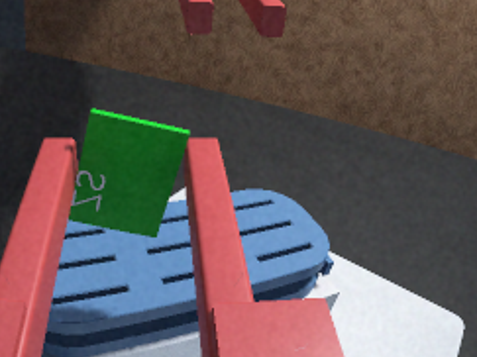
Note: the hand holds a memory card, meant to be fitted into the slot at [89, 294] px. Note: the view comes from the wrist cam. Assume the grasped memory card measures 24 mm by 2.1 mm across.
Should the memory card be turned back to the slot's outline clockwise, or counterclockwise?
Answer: counterclockwise

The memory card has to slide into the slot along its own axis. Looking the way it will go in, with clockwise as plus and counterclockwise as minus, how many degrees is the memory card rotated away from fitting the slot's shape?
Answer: +20°

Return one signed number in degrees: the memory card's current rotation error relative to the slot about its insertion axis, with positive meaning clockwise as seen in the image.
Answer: 20

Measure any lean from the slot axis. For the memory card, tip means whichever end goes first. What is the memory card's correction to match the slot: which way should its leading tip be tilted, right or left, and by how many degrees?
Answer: Right, 9 degrees

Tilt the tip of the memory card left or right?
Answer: Right

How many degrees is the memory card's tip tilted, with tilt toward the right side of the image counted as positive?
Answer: -9°

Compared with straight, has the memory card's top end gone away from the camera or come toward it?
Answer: Away

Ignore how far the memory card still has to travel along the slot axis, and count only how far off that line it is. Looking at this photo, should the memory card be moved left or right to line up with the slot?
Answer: It should be moved left.
